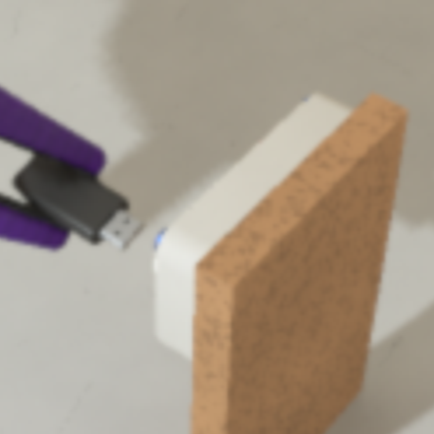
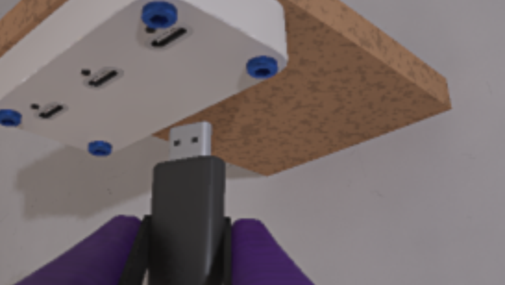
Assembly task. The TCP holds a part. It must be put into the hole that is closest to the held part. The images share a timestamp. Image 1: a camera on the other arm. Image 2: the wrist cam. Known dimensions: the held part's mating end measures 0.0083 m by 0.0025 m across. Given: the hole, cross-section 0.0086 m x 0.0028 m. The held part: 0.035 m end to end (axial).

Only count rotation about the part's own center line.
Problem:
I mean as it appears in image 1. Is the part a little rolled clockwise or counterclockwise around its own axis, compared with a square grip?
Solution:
Clockwise

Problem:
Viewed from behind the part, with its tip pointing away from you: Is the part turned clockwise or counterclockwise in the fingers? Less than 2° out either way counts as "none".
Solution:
Counterclockwise

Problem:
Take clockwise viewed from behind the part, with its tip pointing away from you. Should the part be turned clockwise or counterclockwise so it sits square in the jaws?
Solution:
Clockwise

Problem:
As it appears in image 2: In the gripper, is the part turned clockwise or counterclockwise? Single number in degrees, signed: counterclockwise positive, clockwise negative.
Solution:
29
